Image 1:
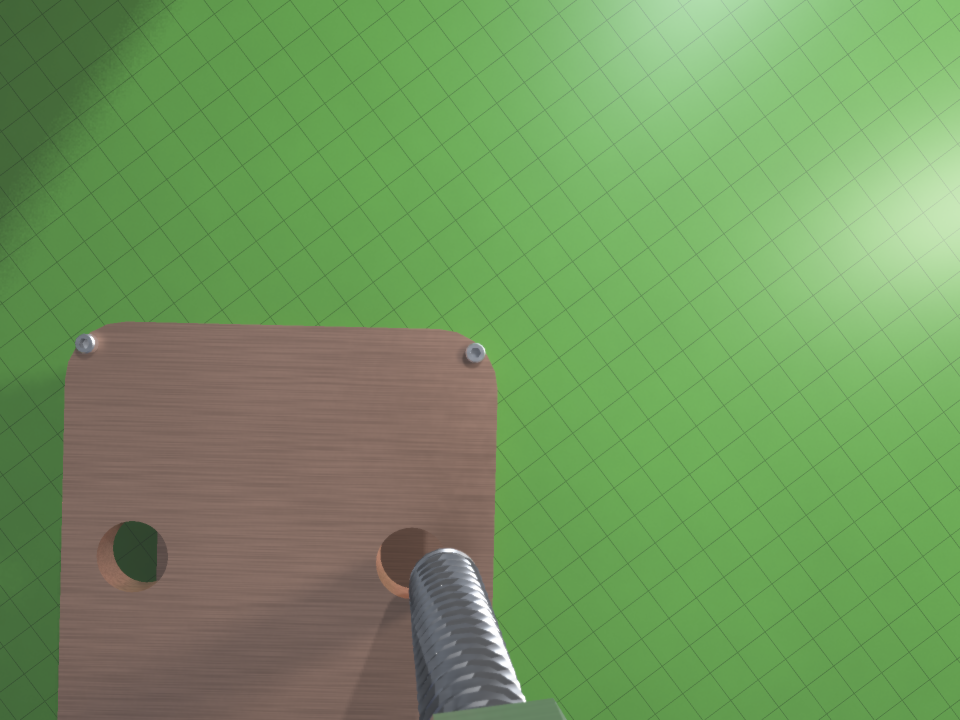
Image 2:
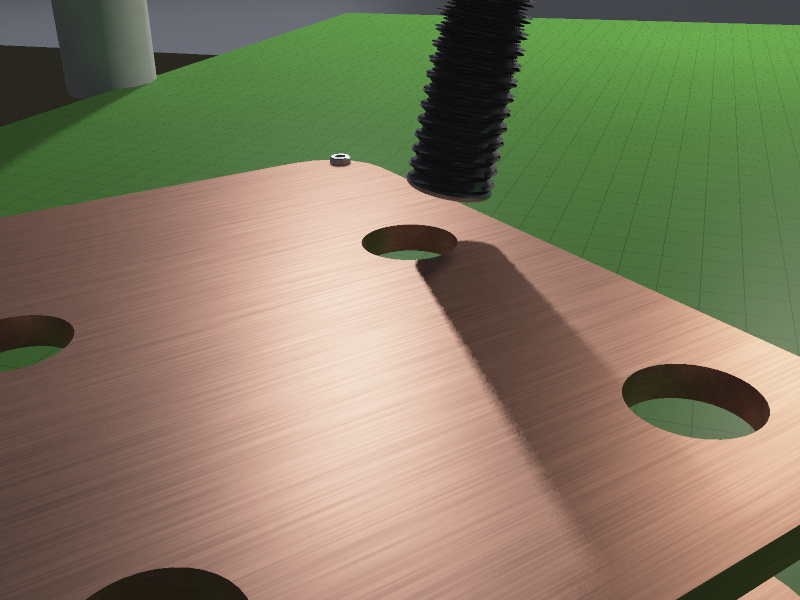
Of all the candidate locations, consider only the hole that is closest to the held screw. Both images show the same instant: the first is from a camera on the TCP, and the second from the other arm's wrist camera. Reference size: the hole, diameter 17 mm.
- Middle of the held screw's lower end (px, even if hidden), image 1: (444, 580)
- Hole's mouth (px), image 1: (411, 563)
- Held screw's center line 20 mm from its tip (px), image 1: (456, 638)
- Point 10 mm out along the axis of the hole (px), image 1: (405, 582)
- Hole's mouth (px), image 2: (409, 241)
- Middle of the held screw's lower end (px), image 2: (448, 188)
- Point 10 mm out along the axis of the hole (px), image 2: (408, 187)
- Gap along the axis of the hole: 0.0083 m
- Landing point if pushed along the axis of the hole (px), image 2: (448, 232)
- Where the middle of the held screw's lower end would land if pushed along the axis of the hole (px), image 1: (446, 565)

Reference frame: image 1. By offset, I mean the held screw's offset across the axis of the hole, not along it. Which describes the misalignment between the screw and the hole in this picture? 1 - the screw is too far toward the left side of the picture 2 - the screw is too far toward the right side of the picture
2

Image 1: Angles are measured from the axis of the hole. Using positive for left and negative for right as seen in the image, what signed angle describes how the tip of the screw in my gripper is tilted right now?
11°

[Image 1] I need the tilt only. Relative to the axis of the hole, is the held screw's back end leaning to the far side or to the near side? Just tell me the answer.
Far side

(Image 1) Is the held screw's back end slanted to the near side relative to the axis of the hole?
No

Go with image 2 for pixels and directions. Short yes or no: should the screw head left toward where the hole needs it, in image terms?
Yes

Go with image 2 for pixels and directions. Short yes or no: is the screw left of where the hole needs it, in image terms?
No
